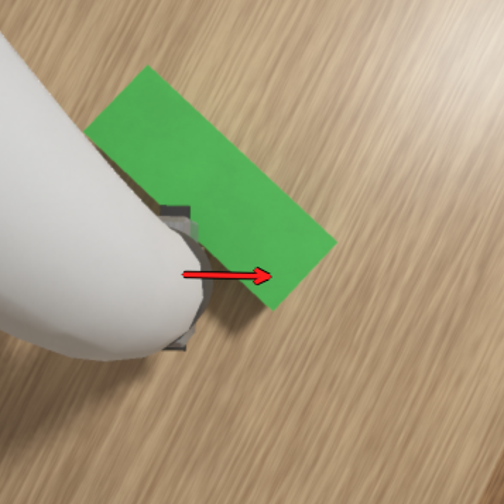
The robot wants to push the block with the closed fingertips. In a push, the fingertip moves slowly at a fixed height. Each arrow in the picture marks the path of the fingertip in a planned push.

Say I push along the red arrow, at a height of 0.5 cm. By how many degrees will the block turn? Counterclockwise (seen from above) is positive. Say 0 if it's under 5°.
19
